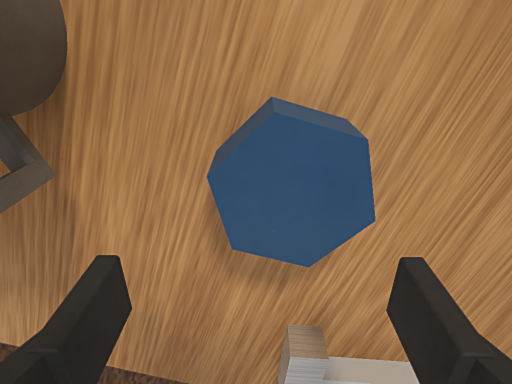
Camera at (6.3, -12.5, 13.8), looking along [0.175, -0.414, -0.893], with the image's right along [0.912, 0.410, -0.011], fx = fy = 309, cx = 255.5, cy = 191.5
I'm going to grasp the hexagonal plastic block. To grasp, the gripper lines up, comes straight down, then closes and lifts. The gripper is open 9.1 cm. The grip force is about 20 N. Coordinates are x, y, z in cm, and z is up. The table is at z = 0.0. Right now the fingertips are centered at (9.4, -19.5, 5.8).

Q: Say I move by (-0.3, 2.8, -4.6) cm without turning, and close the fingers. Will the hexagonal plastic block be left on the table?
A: No

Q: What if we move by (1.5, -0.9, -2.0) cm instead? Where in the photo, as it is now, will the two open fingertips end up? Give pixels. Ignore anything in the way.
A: (174, 275) and (390, 276)

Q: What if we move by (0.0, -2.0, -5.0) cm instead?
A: (154, 241) and (331, 242)

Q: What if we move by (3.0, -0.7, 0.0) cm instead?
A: (202, 322) and (449, 324)

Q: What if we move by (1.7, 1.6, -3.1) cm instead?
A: (203, 217) and (420, 219)

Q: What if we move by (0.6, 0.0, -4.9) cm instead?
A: (177, 216) and (364, 217)
